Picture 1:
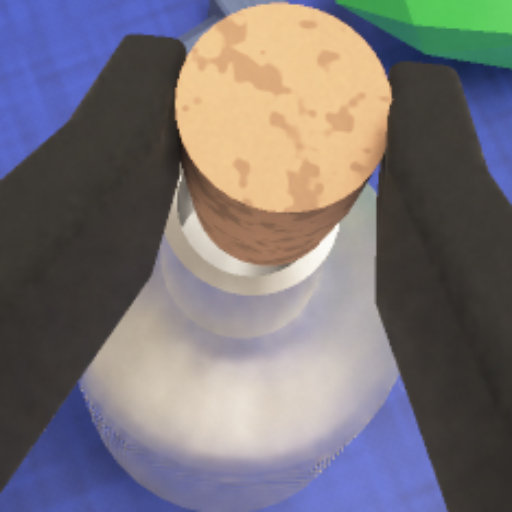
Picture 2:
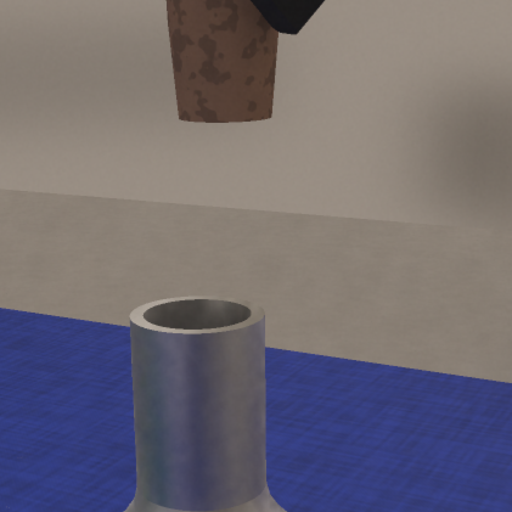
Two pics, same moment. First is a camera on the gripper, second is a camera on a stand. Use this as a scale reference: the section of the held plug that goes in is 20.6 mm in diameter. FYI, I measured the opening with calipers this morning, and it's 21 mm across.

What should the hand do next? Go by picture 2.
Move the held plug 6.2 mm left and 5.1 mm toward the camera. Then slide it straight in.
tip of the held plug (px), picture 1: [265, 192]
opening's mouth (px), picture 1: [249, 202]
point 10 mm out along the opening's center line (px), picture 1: [252, 184]
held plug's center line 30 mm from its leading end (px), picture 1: [280, 118]
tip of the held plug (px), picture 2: [225, 117]
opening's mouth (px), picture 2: [197, 313]
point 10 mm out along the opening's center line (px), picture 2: [196, 263]
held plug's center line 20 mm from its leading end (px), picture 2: [223, 7]
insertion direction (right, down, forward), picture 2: [0.02, 0.96, 0.29]
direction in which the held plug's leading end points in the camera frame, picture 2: [0.02, 0.96, 0.29]
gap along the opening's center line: 36.9 mm
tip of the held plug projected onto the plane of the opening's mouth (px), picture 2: [228, 305]
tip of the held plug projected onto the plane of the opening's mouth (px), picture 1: [251, 258]
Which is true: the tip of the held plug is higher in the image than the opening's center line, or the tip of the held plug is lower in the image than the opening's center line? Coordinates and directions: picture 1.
lower
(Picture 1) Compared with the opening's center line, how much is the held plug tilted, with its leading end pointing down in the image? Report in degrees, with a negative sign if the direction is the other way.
0
